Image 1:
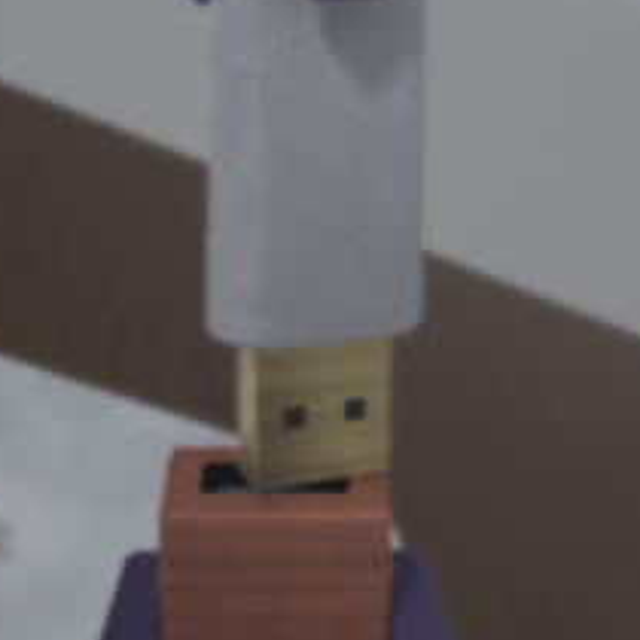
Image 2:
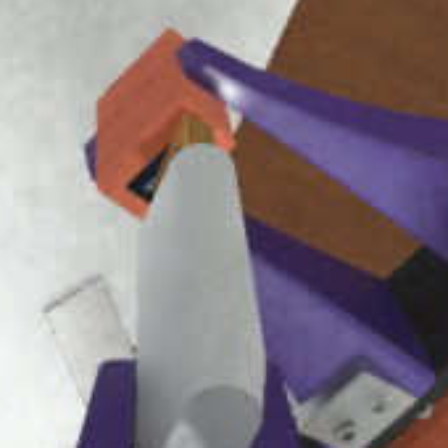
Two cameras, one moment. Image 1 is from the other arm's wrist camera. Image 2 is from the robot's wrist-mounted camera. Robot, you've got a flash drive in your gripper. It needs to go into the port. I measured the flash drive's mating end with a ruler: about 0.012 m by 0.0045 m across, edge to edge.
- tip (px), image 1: (313, 470)
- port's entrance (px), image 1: (275, 477)
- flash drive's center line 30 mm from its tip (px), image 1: (319, 113)
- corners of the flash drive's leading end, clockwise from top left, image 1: (237, 469), (368, 450), (390, 472), (254, 493)
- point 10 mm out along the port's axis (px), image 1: (274, 362)
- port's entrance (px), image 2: (166, 167)
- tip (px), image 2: (182, 154)
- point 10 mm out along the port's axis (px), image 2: (172, 212)
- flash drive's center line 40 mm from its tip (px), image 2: (196, 361)
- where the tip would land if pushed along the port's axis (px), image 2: (181, 152)
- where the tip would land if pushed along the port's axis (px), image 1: (313, 477)
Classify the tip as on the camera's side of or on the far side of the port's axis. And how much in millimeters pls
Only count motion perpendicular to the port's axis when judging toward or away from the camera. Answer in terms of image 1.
far side, 0.1 mm
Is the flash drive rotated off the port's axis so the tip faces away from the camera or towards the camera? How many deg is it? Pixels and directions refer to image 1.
towards, 5°
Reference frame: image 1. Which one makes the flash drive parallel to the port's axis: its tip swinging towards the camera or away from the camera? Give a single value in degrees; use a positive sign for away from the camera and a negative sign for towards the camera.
5
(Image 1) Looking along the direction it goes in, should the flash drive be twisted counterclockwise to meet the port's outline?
No.
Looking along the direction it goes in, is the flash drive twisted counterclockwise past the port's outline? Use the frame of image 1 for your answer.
Yes.
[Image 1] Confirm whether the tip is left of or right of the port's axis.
right
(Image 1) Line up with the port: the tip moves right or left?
left
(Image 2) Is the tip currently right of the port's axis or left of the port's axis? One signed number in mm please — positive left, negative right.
-2.5
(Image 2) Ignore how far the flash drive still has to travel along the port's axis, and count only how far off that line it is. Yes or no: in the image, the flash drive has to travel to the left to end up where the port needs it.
Yes
